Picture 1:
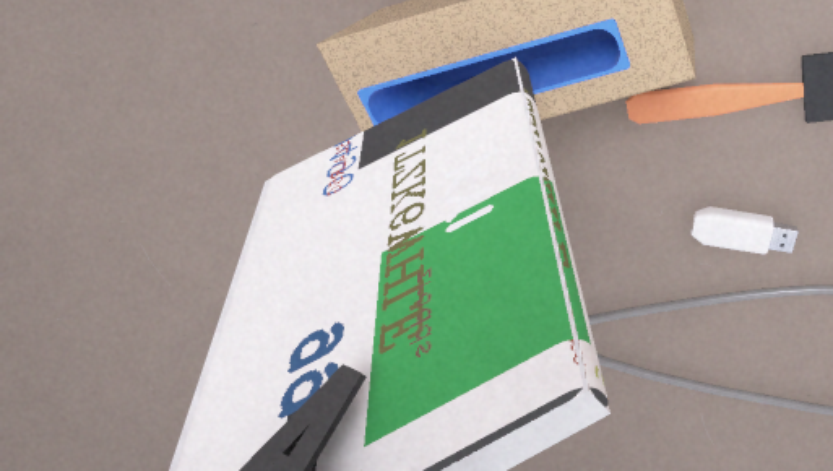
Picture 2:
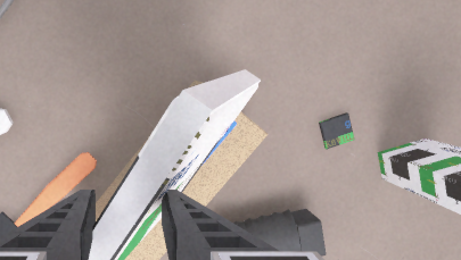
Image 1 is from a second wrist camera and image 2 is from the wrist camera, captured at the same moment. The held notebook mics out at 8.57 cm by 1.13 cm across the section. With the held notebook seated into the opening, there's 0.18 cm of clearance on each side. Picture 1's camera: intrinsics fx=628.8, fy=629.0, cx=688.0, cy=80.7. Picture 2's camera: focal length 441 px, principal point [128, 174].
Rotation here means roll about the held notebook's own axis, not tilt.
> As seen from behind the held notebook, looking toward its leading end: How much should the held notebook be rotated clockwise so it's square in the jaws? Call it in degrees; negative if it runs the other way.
-31.5
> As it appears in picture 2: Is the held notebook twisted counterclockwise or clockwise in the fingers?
Clockwise
